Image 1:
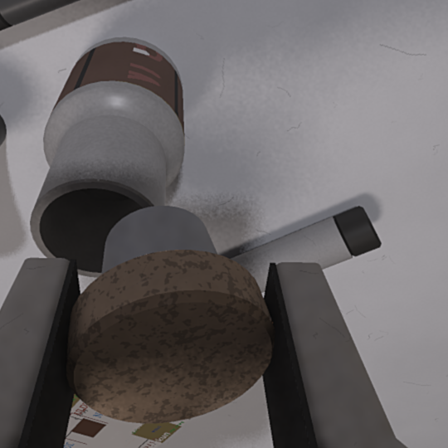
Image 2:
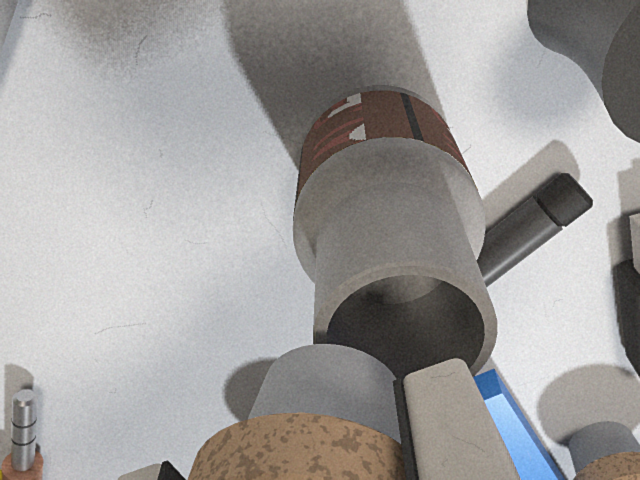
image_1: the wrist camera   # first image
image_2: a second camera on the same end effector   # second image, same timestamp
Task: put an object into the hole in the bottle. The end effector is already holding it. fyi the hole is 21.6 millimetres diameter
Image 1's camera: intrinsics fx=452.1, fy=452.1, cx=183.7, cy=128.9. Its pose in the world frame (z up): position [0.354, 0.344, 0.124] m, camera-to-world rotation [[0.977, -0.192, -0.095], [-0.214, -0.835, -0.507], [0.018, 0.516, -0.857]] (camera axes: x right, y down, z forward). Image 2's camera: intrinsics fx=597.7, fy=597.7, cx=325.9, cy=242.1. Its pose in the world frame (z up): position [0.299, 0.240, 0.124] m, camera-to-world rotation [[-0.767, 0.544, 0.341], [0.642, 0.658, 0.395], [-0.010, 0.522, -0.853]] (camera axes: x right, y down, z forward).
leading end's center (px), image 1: (157, 245)
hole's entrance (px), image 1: (97, 233)
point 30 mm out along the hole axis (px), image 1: (64, 395)
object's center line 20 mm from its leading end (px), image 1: (172, 347)
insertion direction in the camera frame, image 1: [-0.02, -0.52, 0.86]
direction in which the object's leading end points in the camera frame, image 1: [-0.16, -0.51, 0.85]
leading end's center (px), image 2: (332, 393)
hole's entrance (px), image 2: (405, 340)
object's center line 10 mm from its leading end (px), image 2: (322, 457)
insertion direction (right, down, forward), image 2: [0.01, -0.52, 0.85]
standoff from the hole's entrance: 4.2 mm
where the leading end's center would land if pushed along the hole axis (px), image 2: (332, 372)
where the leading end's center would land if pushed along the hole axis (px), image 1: (158, 229)
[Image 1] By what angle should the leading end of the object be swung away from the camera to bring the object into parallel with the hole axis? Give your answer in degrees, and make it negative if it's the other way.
-1
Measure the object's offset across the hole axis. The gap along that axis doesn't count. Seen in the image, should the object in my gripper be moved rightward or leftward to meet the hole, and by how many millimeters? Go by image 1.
Leftward, 11.2 mm
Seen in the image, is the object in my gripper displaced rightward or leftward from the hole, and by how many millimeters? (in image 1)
Rightward, 11.2 mm
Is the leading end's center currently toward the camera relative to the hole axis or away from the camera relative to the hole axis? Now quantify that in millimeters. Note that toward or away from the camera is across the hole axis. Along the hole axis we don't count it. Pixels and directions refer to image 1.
toward, 2.5 mm
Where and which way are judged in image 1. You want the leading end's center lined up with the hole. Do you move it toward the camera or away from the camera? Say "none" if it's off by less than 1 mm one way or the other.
away
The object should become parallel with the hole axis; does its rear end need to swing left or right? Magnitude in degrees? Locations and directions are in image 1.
left, 8°
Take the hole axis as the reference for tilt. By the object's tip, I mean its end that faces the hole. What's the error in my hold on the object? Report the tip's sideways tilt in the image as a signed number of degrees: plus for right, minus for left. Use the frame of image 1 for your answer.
-8°
